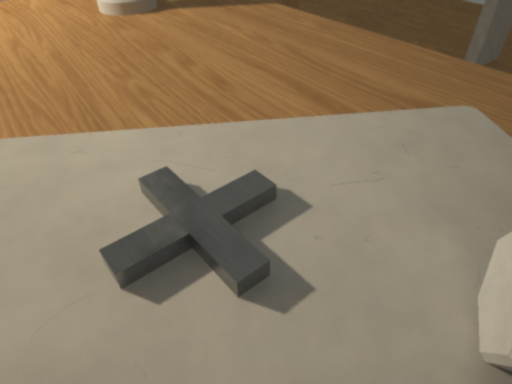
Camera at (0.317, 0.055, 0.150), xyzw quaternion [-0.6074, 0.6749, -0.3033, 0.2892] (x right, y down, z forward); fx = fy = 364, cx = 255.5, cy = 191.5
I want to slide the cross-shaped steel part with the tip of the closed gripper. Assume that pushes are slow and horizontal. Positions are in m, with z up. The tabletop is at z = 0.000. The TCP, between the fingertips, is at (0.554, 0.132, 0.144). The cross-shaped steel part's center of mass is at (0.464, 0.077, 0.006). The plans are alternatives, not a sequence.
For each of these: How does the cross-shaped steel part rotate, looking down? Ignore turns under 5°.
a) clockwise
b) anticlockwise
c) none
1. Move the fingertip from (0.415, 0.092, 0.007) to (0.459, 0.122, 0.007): a
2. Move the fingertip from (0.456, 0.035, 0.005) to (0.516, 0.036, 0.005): b
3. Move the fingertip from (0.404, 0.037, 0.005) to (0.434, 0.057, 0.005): c
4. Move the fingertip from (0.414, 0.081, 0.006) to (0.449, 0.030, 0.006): b
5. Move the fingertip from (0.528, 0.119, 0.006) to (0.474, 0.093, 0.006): b
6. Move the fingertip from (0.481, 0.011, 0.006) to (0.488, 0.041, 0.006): b
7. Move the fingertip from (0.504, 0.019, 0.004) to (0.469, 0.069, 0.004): c
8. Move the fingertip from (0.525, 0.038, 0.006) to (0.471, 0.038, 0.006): a
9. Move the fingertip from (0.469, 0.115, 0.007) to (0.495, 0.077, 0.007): a
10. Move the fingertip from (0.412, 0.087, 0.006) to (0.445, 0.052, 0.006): b
